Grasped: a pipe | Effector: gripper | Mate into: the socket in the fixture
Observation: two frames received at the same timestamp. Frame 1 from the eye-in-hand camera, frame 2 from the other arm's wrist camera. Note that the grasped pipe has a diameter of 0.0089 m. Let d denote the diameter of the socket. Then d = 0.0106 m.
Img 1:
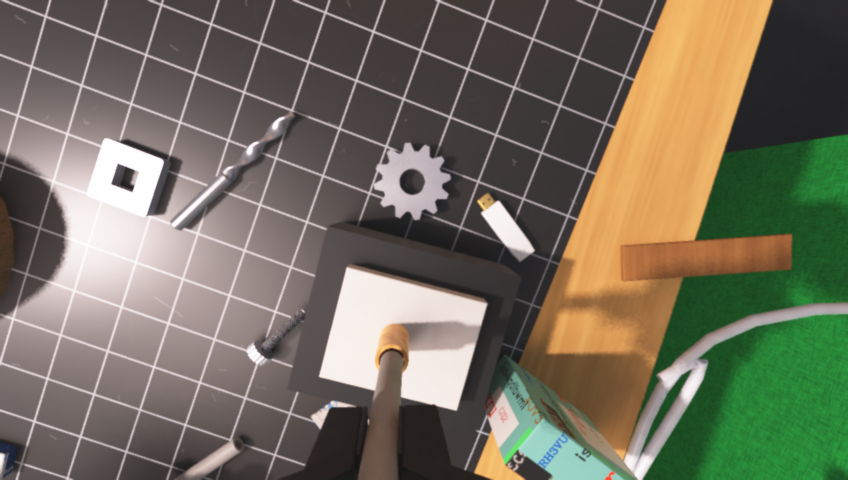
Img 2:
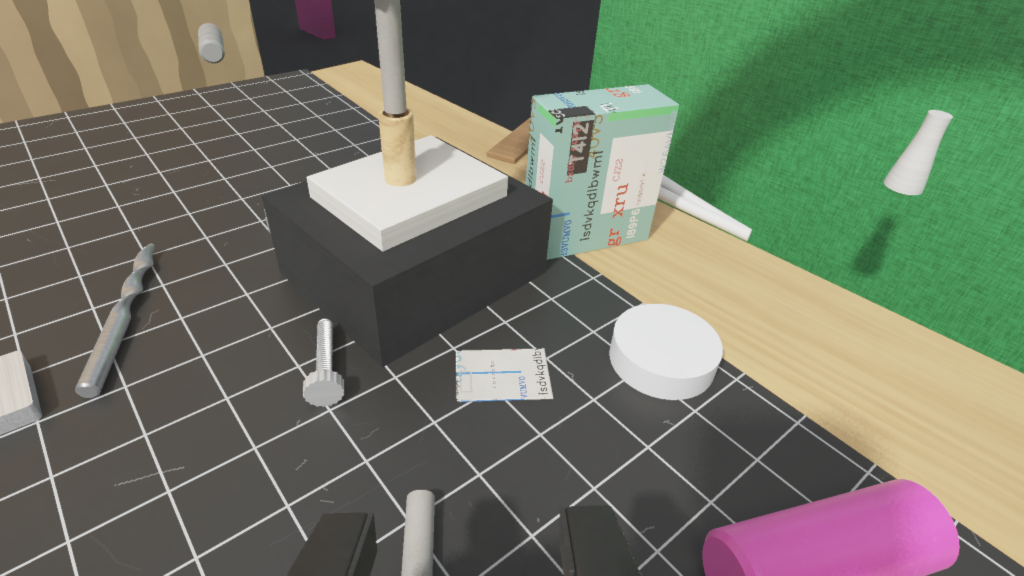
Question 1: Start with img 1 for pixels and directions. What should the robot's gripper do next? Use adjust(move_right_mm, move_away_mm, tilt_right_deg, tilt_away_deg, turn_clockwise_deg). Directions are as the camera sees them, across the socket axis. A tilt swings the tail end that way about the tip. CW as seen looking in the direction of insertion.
adjust(-0.1, 0.1, 0, 0, 0)
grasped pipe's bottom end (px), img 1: (391, 361)
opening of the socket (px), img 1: (391, 361)
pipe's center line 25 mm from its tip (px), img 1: (388, 389)
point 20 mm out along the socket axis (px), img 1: (389, 382)
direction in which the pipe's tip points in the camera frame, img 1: [-0.02, -0.10, 0.99]
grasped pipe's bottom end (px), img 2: (395, 109)
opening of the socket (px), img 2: (395, 112)
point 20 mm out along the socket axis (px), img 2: (392, 61)
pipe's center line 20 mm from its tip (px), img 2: (391, 57)
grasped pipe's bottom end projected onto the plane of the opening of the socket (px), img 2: (395, 112)
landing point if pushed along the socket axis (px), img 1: (391, 360)
